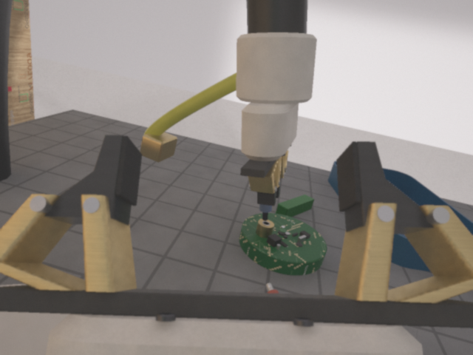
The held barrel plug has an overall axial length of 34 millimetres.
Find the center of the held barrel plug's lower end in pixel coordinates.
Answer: (265, 220)

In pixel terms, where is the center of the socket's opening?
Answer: (266, 223)

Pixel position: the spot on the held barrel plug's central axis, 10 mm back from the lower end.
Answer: (265, 210)

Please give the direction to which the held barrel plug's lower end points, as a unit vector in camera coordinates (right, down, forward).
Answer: [-0.01, 0.94, 0.34]

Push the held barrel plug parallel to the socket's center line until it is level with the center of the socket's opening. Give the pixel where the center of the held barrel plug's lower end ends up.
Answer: (264, 222)

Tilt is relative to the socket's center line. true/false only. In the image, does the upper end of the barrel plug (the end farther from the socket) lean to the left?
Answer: true

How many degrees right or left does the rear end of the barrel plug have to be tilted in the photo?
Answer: 10.8° right.

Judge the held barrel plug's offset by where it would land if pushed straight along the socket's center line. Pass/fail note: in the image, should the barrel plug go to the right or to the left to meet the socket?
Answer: To the right

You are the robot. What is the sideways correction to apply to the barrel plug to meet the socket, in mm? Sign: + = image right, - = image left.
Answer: +2.0 mm

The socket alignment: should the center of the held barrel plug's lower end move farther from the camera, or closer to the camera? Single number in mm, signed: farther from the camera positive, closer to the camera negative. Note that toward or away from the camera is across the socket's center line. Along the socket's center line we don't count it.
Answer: -0.4

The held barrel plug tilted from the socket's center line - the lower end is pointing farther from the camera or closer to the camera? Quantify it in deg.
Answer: Can't tell exactly from this view: probably between 28.0° closer and 3.0° farther. A closer look or another angle would help.

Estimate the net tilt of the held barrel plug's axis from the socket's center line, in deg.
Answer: 10.8

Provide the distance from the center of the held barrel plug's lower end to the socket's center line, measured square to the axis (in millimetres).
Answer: 2.0
